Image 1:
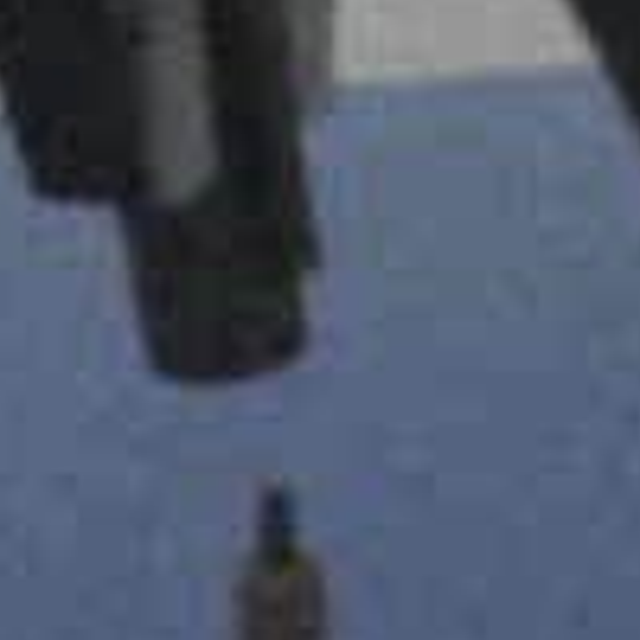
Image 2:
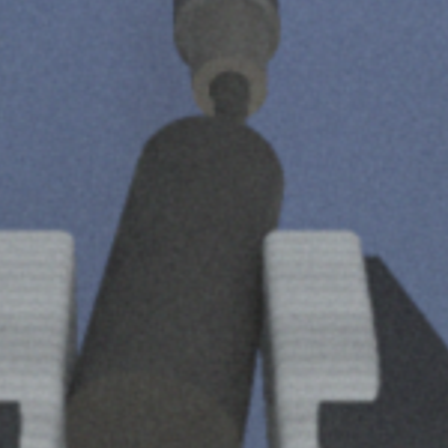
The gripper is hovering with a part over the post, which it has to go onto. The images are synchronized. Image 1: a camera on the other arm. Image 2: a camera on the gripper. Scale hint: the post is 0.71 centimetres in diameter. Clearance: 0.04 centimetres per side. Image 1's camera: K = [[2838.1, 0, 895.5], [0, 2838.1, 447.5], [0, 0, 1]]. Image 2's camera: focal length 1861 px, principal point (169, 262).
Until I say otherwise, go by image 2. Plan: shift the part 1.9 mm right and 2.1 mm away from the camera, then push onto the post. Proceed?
No. Tilt the part's tail end 7 degrees right and 4 degrees away from the camera, pivoting on its leading end. Then make that move, and push it straight on.
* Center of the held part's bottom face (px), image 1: (229, 352)
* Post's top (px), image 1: (274, 488)
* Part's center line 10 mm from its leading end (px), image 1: (205, 221)
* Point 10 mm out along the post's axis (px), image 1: (268, 358)
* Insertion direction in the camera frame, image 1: [-0.04, 0.93, 0.38]
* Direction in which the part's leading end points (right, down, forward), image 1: [0.05, 0.88, 0.48]
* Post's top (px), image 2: (231, 127)
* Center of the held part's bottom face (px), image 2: (210, 179)
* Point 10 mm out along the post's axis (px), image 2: (235, 195)
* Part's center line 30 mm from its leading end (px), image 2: (156, 413)
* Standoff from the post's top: 10.9 mm
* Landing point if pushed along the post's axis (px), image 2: (207, 105)
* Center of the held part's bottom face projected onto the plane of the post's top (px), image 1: (236, 495)
